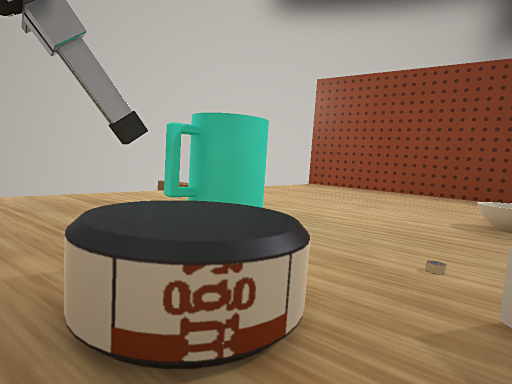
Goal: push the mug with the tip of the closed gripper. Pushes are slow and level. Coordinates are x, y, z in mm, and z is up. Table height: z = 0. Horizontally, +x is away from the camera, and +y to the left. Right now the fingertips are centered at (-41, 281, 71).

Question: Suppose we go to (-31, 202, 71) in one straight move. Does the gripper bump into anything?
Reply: Yes
